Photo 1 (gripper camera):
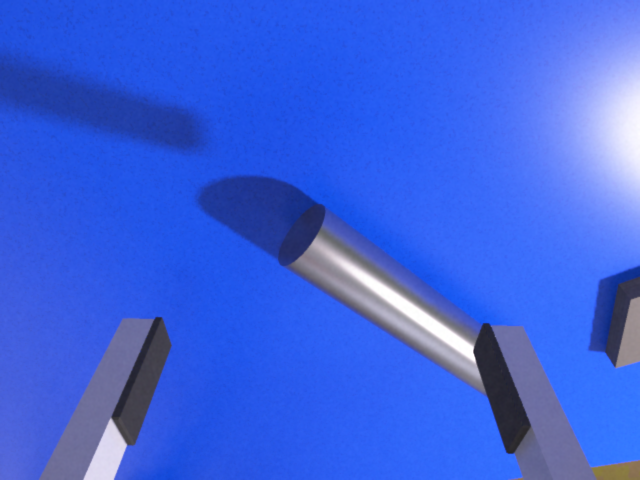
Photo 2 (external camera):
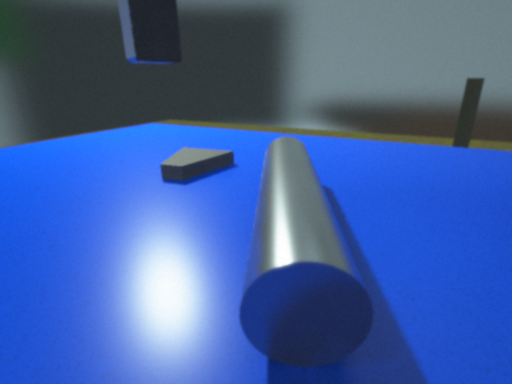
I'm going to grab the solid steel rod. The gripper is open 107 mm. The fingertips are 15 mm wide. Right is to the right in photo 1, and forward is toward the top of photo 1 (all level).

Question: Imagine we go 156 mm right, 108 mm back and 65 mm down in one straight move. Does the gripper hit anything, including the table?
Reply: Yes
